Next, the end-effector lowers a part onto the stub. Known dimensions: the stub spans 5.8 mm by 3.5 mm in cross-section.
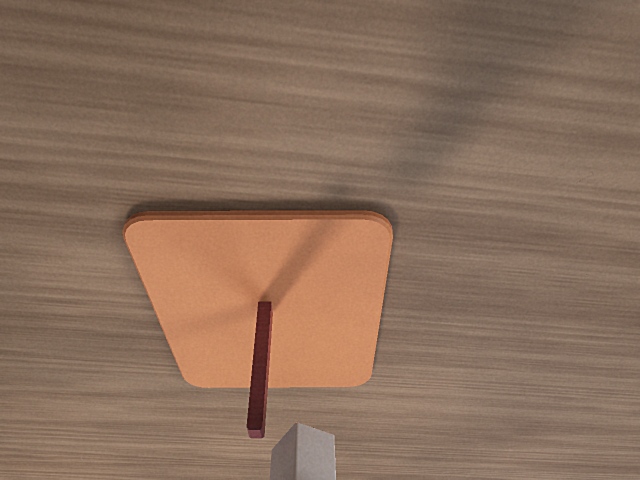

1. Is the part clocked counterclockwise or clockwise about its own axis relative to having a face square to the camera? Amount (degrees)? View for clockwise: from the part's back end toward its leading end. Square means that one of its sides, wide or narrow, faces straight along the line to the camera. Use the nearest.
28.3° clockwise
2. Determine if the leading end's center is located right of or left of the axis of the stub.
right
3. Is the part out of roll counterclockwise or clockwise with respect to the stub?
clockwise
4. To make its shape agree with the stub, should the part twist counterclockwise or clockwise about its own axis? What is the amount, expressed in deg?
30.3° counterclockwise
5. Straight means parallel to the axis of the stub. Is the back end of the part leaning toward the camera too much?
Yes
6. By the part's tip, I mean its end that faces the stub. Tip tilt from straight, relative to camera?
13.4° away from the camera.
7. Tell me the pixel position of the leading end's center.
(302, 442)
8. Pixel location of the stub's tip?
(255, 434)
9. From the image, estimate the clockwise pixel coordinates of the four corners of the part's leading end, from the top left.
(296, 420), (335, 434), (308, 462), (270, 449)
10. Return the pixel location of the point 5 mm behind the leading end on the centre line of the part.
(302, 462)
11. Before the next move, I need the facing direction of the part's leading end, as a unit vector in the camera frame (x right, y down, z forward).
[-0.02, -0.57, 0.82]
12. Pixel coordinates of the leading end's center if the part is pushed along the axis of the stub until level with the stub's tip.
(302, 434)
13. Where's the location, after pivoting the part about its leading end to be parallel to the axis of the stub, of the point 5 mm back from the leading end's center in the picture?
(302, 465)
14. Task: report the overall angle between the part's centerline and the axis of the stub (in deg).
13.4
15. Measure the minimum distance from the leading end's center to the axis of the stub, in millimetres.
10.7
